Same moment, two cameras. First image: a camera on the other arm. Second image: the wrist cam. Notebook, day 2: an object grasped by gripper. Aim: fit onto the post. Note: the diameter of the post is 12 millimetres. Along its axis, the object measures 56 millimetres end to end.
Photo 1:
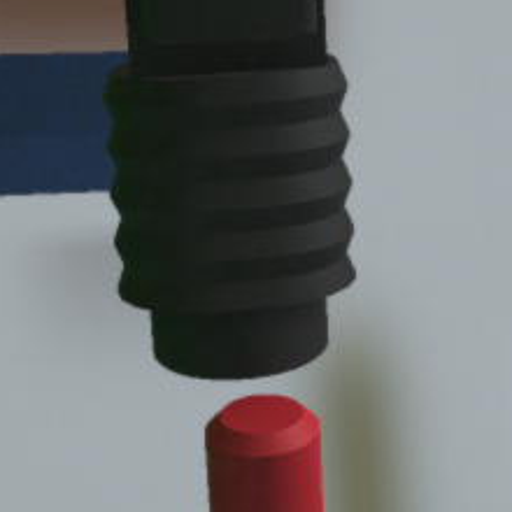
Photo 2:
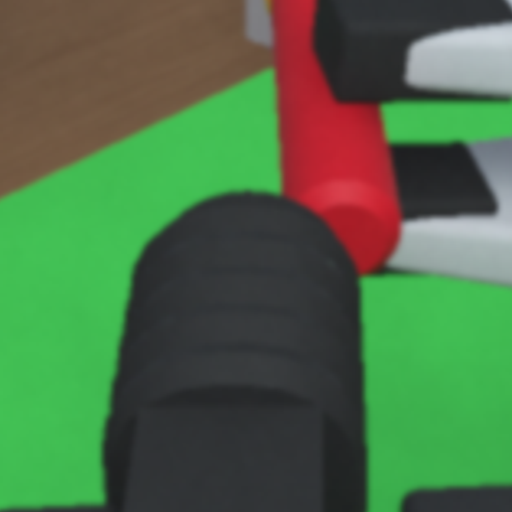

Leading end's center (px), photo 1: (241, 347)
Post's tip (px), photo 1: (261, 413)
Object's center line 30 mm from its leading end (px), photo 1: (224, 77)
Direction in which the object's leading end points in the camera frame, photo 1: [0.04, 0.98, 0.19]
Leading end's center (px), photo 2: (249, 272)
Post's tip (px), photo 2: (343, 241)
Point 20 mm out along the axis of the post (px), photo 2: (358, 369)
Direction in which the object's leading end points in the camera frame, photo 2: [-0.01, -0.37, 0.93]
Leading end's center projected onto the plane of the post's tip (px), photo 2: (249, 252)
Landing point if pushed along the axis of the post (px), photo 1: (243, 375)
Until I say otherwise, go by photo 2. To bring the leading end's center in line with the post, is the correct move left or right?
Right
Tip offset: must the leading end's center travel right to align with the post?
Yes
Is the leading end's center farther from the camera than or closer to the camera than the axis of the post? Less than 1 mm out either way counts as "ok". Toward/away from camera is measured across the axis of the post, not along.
ok
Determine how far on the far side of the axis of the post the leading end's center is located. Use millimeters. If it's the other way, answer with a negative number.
+0.5
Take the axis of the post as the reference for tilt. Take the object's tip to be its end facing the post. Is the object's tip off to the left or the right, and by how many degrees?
The right, 3°
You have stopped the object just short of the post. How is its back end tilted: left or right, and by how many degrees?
Left, 3°
